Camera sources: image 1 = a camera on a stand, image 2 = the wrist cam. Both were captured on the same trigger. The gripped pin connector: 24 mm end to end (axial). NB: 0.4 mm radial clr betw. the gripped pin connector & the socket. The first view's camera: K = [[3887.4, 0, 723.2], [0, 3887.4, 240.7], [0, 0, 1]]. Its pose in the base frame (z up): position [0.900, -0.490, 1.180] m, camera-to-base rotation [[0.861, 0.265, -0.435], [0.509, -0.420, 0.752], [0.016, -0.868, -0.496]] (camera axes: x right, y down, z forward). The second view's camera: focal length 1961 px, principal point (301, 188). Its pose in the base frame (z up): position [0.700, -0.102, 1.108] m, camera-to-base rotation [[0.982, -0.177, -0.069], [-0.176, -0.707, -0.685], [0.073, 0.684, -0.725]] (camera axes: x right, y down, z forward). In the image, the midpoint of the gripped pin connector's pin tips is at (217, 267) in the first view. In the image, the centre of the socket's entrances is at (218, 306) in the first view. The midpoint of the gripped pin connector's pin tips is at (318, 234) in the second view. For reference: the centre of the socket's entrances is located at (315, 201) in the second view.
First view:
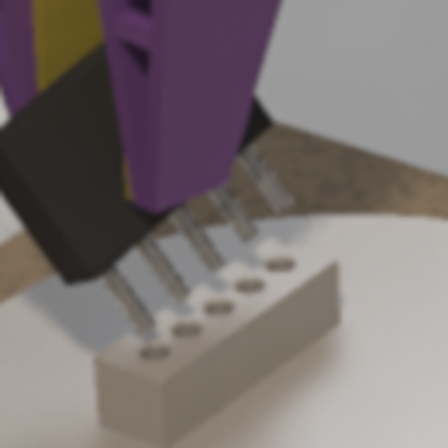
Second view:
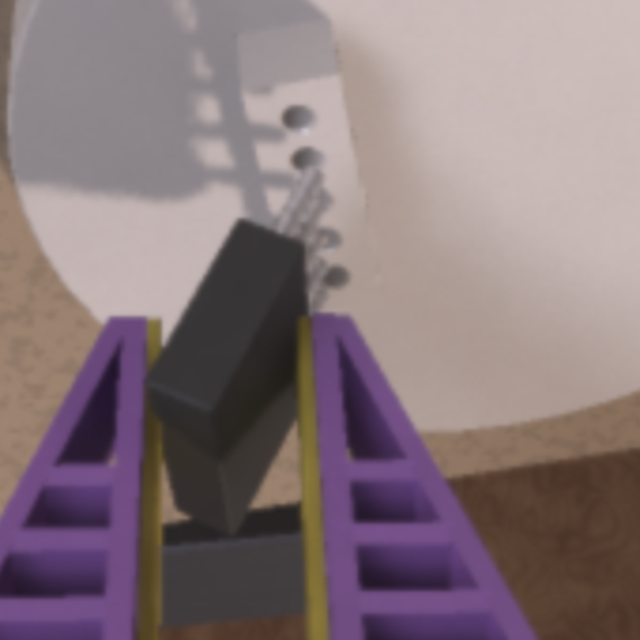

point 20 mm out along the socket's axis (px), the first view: (208, 131)
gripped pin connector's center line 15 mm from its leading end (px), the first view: (131, 146)
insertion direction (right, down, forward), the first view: [-0.02, 0.87, 0.50]
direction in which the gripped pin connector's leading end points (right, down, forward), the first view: [0.53, 0.80, 0.30]
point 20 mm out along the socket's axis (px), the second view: (334, 367)
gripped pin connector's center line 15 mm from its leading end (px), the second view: (242, 372)
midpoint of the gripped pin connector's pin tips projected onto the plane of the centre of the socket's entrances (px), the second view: (314, 199)
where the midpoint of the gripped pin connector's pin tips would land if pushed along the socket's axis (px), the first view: (219, 305)
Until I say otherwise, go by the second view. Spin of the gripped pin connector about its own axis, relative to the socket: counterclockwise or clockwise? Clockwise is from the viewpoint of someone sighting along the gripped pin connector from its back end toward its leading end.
clockwise
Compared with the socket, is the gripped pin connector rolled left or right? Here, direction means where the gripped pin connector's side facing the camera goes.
right
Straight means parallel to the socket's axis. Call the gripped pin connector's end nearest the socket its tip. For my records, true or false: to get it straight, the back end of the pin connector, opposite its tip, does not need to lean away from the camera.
True
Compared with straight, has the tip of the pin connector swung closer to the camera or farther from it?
closer
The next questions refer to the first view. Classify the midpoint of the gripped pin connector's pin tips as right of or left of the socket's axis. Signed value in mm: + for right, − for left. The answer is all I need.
0.1
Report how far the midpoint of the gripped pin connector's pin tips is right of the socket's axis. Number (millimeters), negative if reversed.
0.1
